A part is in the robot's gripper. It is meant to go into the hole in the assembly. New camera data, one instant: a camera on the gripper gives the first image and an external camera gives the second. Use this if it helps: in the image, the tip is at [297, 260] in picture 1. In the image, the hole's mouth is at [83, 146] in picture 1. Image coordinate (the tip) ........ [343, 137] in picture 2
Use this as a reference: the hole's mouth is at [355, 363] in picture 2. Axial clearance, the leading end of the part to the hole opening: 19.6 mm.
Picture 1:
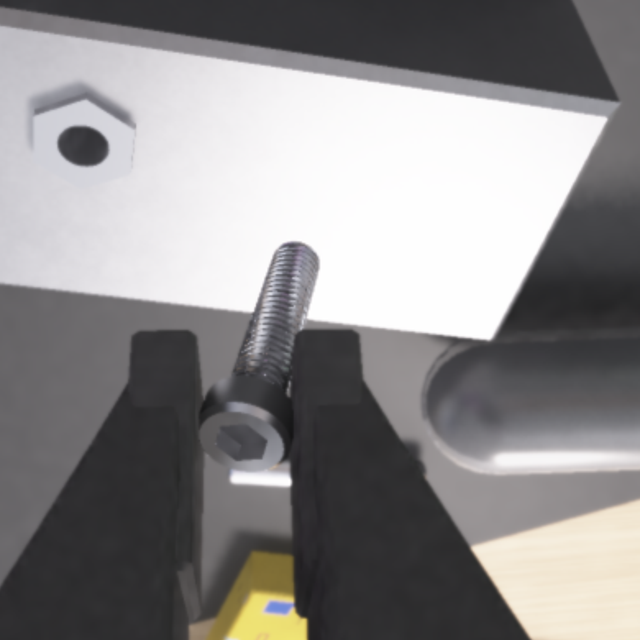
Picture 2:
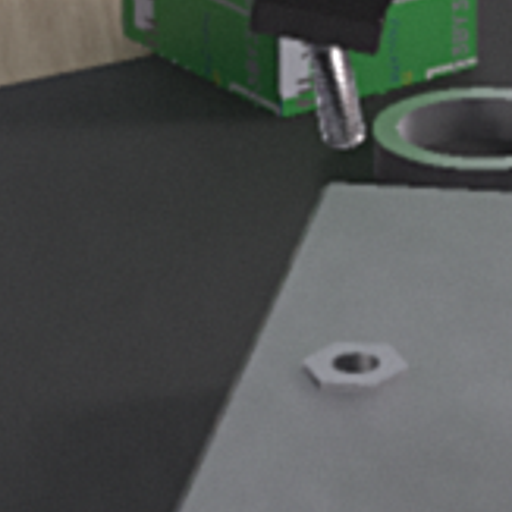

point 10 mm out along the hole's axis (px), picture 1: [71, 204]
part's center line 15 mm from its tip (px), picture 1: [266, 361]
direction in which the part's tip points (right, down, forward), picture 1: [0.20, -0.60, 0.77]
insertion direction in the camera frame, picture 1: [-0.01, -0.72, 0.69]
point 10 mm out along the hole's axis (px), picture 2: [354, 286]
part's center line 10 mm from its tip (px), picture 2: [332, 69]
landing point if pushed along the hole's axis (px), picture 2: [345, 282]
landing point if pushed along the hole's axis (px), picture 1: [290, 138]

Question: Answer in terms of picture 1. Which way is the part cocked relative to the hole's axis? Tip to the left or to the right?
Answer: right

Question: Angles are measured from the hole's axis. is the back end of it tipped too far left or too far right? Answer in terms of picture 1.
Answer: left

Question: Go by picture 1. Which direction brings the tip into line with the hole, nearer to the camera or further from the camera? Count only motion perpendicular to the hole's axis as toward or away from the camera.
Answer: further

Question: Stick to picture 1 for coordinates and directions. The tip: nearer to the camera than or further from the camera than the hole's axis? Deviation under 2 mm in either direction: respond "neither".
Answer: nearer

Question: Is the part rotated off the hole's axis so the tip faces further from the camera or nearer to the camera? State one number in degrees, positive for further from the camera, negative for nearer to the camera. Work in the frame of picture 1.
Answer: 6

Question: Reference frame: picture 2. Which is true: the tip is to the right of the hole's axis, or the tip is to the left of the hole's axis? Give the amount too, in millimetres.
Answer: left, 1.1 mm

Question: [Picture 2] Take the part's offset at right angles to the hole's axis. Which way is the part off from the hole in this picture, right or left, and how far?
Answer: Left, 1.1 mm
